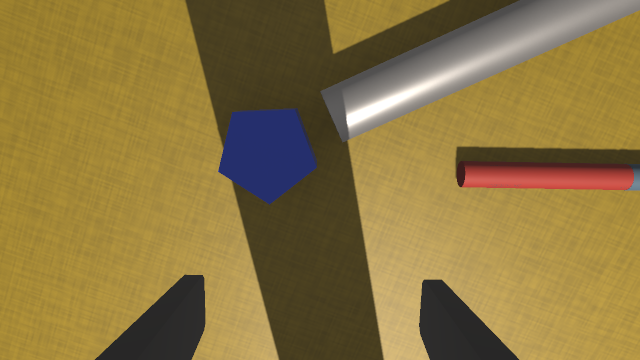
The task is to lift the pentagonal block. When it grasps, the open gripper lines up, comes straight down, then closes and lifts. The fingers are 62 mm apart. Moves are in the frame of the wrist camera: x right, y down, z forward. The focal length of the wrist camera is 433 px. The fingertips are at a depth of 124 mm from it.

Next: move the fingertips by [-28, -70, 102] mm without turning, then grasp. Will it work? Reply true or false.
false

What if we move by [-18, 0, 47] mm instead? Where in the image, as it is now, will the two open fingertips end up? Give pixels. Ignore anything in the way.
[191, 267] and [347, 270]
